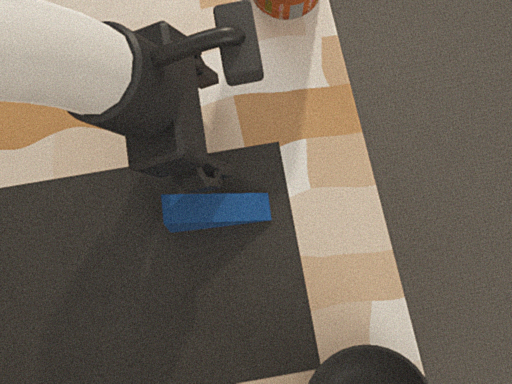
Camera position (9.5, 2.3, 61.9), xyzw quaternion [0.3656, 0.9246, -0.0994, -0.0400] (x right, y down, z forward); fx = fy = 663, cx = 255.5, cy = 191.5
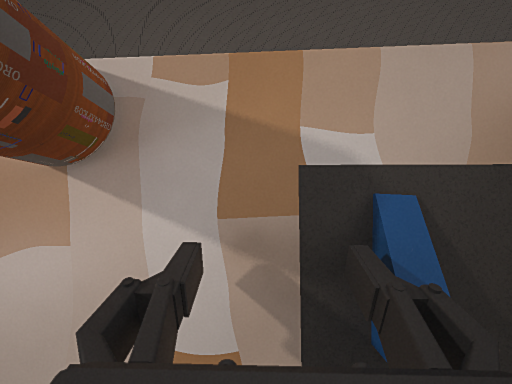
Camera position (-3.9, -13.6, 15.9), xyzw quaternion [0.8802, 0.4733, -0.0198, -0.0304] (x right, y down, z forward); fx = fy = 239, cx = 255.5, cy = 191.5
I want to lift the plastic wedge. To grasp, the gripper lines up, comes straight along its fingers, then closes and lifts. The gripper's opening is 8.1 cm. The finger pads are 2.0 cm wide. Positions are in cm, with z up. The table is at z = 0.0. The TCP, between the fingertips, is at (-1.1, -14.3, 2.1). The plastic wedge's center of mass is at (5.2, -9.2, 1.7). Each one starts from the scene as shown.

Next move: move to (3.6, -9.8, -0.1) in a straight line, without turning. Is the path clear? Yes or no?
No

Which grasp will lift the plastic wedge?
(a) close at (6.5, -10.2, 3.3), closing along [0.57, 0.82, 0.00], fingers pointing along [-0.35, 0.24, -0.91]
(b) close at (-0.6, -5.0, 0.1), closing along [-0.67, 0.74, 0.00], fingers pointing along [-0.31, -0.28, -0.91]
(a)

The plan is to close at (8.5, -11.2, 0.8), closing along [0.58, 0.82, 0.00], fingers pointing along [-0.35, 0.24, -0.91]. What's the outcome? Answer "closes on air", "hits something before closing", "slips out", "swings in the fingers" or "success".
success
